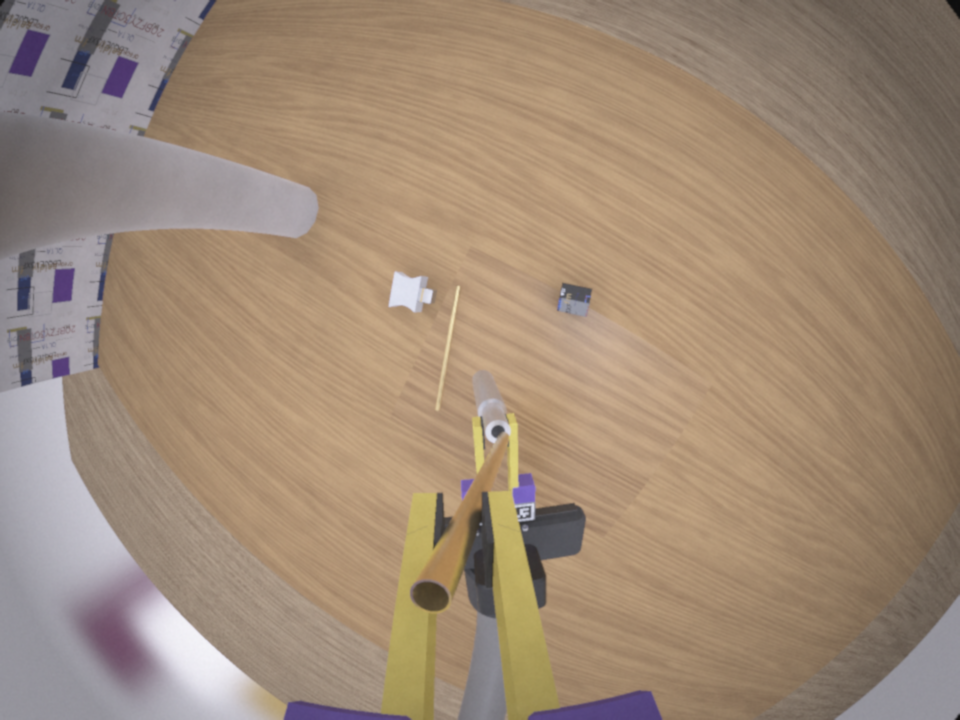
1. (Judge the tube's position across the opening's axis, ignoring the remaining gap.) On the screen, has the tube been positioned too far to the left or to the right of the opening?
It has been positioned too far to the right.
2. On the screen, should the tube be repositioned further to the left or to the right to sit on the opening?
It should be repositioned further to the left.
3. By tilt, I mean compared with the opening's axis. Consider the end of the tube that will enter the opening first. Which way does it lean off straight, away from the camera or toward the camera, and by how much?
Away from the camera, 15°
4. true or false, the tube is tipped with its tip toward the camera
false
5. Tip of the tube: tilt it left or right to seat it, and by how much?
Left by 7°
